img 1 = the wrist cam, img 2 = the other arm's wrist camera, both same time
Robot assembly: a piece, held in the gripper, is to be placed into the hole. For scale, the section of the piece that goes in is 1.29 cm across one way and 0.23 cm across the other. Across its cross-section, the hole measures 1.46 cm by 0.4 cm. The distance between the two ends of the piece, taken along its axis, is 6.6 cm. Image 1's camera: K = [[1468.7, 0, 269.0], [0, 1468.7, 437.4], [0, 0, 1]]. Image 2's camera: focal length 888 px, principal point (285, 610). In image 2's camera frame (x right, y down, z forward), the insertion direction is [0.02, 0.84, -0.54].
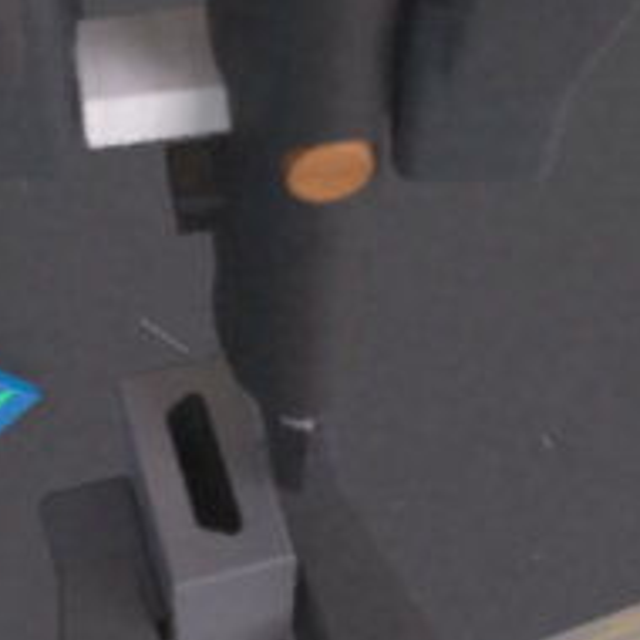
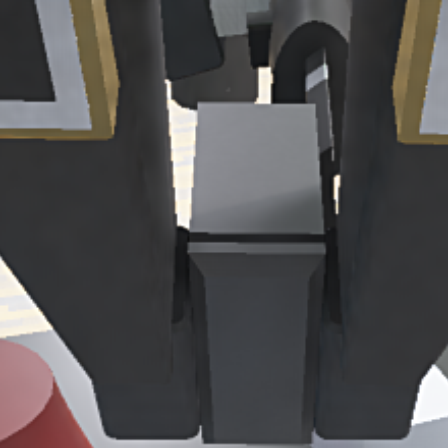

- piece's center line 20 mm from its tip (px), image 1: (284, 309)
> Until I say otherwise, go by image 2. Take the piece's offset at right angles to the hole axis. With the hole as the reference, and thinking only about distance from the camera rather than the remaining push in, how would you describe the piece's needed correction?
Closer to the camera
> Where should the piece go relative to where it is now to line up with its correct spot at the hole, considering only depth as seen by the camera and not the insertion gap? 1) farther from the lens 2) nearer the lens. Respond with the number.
2
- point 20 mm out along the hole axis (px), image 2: (256, 104)
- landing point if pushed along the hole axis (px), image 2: (325, 212)
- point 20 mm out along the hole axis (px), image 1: (196, 344)
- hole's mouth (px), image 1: (201, 464)
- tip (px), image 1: (278, 434)
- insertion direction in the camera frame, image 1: [-0.02, 0.47, 0.88]
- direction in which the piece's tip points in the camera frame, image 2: [0.02, 0.84, -0.54]
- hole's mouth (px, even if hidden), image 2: (256, 207)
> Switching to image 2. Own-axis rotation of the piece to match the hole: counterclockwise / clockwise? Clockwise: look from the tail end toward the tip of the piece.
counterclockwise
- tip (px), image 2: (324, 205)
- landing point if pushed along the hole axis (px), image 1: (277, 440)
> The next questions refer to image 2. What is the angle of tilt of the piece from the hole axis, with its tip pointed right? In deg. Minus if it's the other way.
0
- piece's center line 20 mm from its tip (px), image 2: (317, 103)
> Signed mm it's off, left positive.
-7.0 mm
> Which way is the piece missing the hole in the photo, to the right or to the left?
It's missing it to the right.
